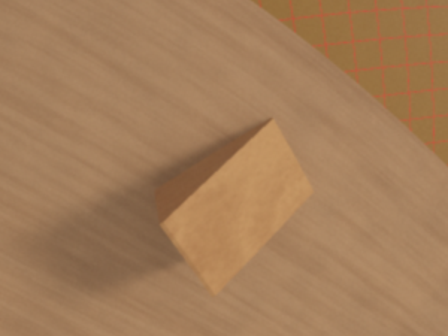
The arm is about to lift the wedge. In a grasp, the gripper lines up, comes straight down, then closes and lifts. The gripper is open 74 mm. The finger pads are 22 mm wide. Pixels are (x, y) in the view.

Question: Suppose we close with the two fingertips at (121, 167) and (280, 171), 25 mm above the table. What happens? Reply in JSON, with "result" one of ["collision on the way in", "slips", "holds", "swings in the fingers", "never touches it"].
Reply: {"result": "slips"}
